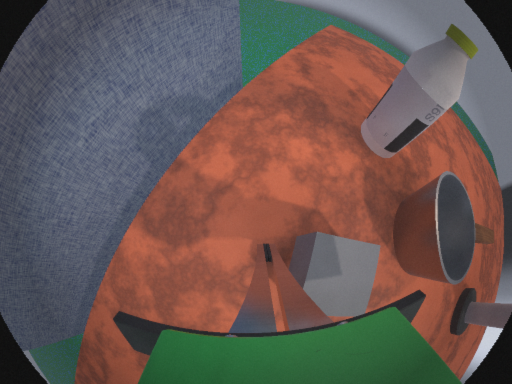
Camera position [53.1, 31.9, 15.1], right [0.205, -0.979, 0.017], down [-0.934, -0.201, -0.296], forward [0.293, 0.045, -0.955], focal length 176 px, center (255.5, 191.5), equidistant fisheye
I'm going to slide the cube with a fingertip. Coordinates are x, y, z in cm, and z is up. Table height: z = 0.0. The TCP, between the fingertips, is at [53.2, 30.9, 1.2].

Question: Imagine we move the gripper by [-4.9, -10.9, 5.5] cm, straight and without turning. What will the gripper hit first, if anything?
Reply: The cube
